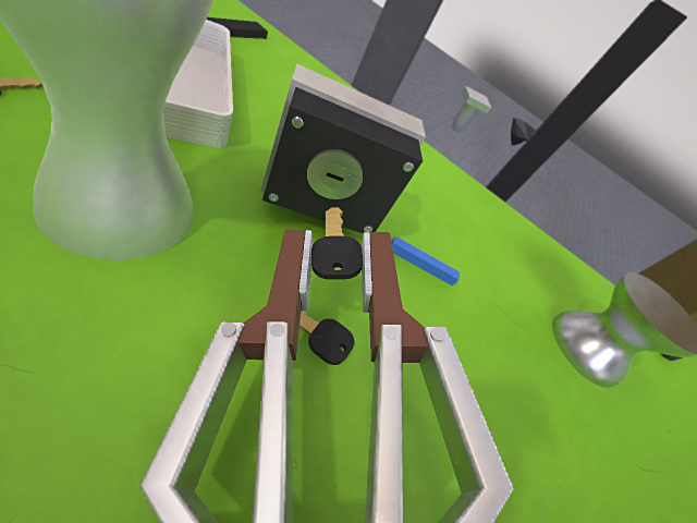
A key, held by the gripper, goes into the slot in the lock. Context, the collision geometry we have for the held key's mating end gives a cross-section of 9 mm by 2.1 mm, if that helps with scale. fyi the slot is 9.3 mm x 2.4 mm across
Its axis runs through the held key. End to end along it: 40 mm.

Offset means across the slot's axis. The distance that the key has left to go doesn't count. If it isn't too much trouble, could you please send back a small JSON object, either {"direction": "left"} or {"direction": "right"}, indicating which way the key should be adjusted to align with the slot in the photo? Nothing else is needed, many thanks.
{"direction": "left"}

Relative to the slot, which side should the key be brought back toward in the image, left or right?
Left

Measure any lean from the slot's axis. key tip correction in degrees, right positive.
5

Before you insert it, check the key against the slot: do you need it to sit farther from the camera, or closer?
Farther

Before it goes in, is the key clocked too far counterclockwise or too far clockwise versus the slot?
counterclockwise
